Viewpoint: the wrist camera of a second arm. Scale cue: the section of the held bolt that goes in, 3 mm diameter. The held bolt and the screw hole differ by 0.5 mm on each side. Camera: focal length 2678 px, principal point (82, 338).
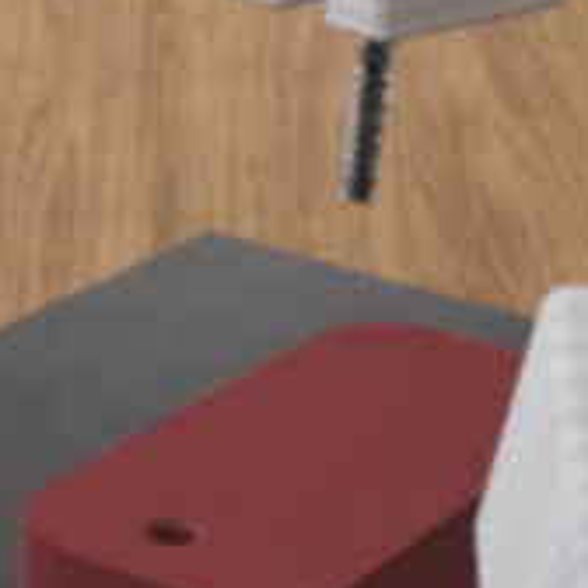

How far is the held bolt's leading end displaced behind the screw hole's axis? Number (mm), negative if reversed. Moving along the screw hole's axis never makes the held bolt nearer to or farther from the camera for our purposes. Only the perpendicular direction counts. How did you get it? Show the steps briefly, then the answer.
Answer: Bottom at (357, 199), screw hole at (173, 531)
Gap along the axis ≈ 26.5 mm
Pushed straight in, it lands at (338, 489)
Its miss has a component of 50.9 px away from the viewer
Scale that way ≈ 5.2 px/mm
Offset = 50.9 / 5.2 = 9.8 mm
=> +9.8

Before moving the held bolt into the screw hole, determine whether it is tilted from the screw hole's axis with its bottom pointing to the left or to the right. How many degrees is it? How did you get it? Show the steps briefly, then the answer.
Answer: Bottom at (357, 199)
10 mm back along its center line: (372, 81)
If it were straight, that would be at (364, 83)
The difference has a component of 8.2 px to the right
At about 12.37 px/mm, that's 8.2 / 12.37 = 0.7 mm
Its tail end leans asin(0.7 / 10) = 4° that way, so its bottom points to the left
=> Left, 4°

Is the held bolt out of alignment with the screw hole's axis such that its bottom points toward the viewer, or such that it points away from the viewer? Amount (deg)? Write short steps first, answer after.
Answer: If it were straight, the held bolt would be seen about 71° from end-on
It's seen about 77° from end-on
Its tail end leans 77 - 71 = 6° away from the viewer, so its bottom points toward the viewer
=> Toward, 6°

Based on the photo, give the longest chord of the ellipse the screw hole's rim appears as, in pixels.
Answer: 48 px

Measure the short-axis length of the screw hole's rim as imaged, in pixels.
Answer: 22 px

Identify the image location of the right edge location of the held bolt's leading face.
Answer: (375, 202)

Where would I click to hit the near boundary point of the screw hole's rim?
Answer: (172, 542)

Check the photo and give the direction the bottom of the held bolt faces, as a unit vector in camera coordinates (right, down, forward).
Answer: [-0.10, 0.95, 0.29]

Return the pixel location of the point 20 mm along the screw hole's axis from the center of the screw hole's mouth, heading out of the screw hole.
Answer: (182, 308)
